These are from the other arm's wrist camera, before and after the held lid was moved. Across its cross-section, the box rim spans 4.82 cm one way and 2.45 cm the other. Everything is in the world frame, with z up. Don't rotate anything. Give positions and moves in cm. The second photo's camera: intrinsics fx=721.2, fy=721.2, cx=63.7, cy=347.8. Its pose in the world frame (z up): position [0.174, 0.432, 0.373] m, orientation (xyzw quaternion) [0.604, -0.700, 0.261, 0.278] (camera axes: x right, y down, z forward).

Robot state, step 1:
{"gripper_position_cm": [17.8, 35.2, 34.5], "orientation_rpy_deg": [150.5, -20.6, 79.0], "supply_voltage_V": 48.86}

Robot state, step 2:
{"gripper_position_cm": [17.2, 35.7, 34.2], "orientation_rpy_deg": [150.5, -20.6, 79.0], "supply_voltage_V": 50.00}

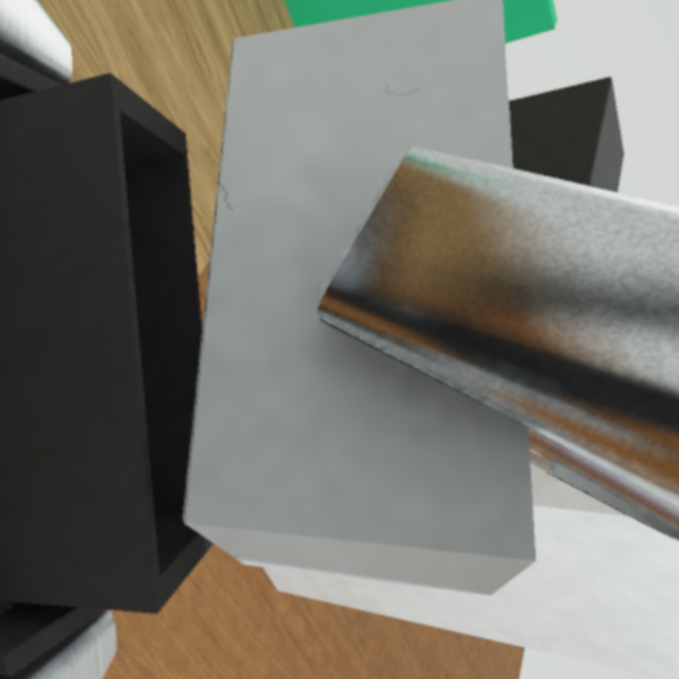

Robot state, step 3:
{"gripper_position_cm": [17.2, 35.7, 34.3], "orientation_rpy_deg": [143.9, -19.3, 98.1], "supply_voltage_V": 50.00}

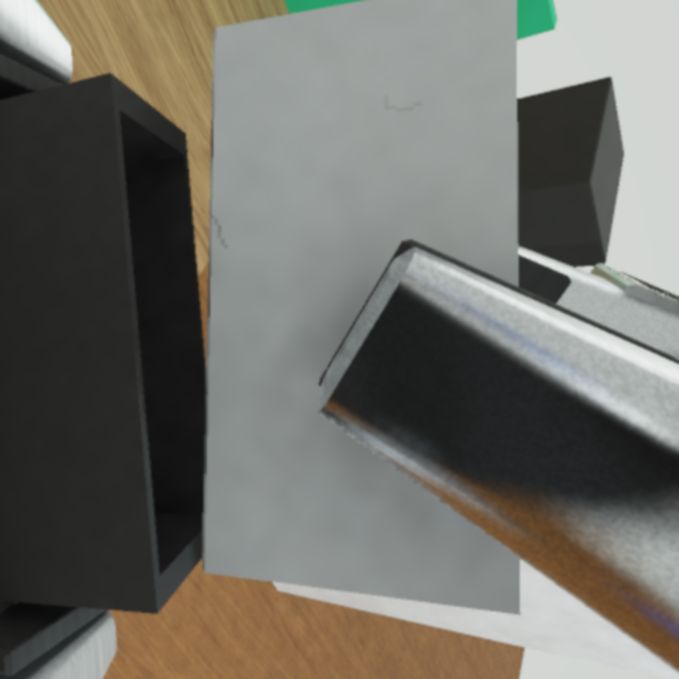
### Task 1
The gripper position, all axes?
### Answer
[17.2, 35.7, 34.3]
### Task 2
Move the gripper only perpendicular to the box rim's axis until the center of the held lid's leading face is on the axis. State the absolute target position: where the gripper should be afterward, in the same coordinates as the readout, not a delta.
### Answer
[17.0, 36.5, 34.6]
